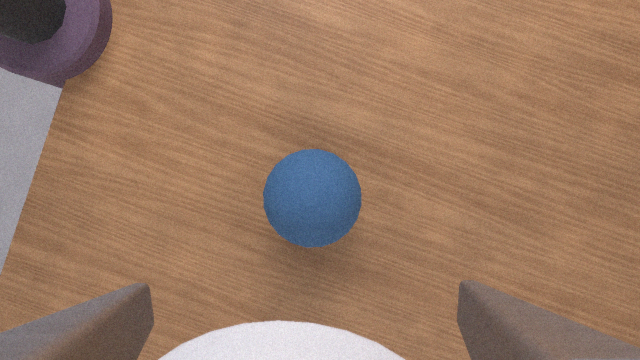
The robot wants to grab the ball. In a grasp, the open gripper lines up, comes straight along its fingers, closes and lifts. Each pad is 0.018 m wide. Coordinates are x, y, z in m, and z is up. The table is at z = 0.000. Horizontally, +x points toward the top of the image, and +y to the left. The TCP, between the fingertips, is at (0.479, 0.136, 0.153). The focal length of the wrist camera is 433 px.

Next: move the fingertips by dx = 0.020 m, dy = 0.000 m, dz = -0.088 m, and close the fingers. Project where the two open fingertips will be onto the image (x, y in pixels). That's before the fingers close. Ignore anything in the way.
(216, 219) and (410, 217)

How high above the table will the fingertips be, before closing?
0.064 m

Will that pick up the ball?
No

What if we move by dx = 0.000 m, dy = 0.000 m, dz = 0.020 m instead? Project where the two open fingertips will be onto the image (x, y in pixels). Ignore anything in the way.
(125, 323) and (477, 321)

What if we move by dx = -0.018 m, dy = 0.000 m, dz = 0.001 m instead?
(150, 356) and (459, 354)

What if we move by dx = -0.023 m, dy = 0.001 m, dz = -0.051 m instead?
(195, 319) and (424, 317)

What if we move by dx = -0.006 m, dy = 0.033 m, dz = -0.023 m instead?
(95, 300) and (358, 298)

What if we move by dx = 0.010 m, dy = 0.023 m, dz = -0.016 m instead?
(110, 266) and (386, 263)

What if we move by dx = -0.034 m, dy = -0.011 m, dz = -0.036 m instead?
(211, 356) and (458, 354)

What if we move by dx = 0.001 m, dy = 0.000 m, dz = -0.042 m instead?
(190, 274) and (430, 271)

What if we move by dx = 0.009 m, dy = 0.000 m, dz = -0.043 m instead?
(191, 256) and (429, 253)
